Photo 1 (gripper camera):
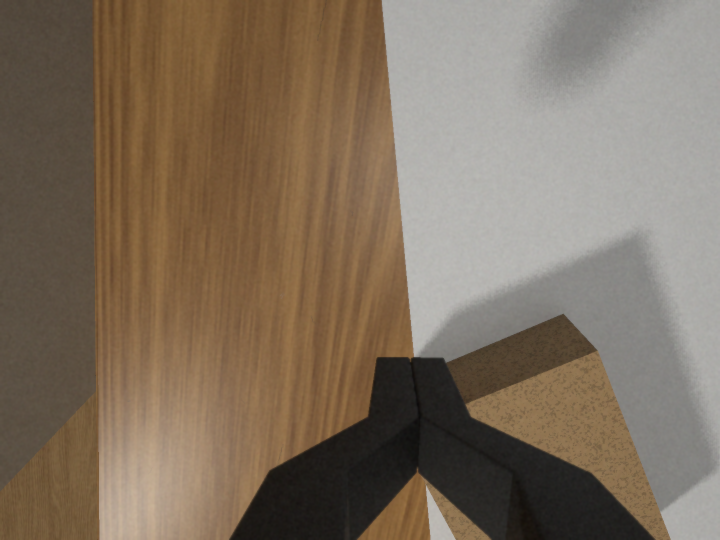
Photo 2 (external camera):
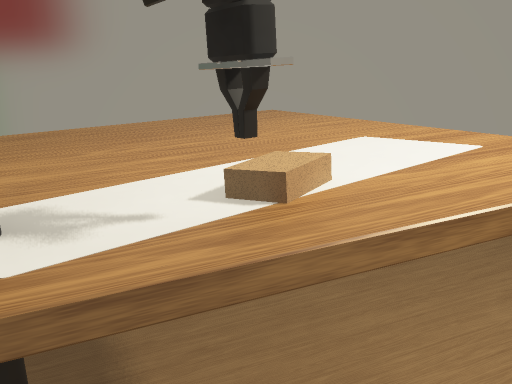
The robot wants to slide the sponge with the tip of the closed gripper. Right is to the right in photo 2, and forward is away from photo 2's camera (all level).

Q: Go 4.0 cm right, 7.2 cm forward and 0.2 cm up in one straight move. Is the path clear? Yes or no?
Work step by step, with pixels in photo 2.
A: Path of the gripper's tip: (246, 137) to (286, 123)
Height above the table: 6.7 cm to 6.9 cm
Nothing is in the way.
Answer: Yes
